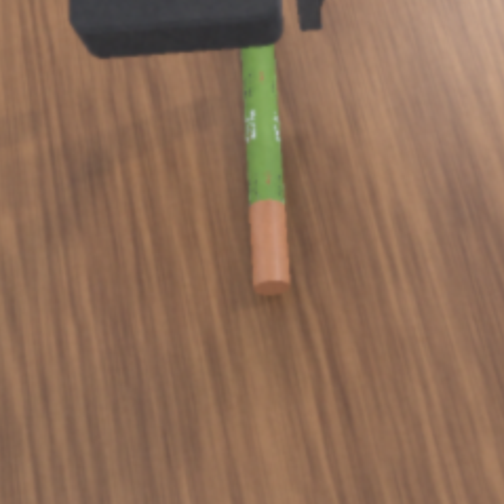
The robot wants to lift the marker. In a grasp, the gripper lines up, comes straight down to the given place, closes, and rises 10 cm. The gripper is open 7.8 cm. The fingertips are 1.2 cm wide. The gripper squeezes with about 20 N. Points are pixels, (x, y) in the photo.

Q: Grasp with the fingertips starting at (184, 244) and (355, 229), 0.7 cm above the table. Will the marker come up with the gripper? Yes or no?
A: Yes
